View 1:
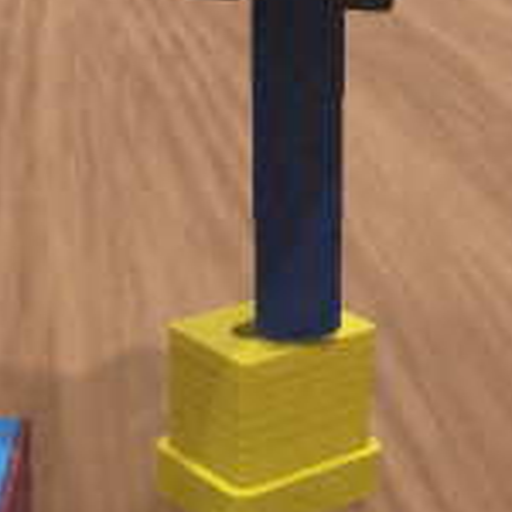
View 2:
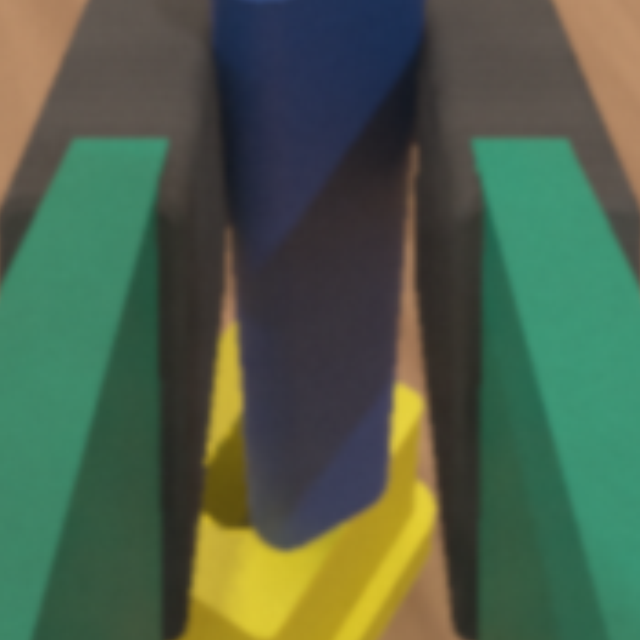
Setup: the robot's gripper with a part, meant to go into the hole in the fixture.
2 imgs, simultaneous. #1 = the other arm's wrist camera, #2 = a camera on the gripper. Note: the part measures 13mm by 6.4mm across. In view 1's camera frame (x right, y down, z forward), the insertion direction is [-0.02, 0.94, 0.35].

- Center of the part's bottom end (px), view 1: (297, 330)
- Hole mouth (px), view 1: (272, 325)
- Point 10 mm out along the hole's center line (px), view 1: (274, 264)
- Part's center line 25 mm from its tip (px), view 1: (297, 176)
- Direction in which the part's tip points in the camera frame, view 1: [0.02, 0.90, 0.45]
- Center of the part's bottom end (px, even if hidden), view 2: (320, 496)
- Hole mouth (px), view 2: (260, 458)
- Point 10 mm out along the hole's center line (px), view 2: (258, 402)
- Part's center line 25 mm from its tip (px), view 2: (320, 381)
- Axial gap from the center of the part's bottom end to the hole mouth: 1.6 mm
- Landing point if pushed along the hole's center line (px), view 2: (320, 505)
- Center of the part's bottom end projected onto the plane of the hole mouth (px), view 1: (297, 340)
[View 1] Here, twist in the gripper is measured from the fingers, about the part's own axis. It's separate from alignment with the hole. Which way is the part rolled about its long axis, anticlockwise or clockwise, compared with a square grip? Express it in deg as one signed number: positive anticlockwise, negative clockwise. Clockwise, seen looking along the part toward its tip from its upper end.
30
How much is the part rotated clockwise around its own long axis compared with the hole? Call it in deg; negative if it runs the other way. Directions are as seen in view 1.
27
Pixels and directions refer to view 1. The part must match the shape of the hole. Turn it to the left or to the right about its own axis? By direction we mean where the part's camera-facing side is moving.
Right
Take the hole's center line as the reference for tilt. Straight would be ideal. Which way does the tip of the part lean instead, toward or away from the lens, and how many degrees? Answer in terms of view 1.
Away from the lens, 6°
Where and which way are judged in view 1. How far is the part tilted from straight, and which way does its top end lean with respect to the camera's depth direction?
6 degrees, top end toward the camera
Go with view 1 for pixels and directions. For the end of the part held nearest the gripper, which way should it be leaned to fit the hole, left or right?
right
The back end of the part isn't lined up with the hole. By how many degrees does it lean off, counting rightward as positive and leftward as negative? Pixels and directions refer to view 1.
-2°
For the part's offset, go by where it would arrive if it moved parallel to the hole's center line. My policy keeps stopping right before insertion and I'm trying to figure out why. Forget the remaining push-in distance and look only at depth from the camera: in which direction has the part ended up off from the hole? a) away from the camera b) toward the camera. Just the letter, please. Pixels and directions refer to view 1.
b
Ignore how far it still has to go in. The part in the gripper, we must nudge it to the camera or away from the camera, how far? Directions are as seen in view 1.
Away from the camera, 5.7 mm.
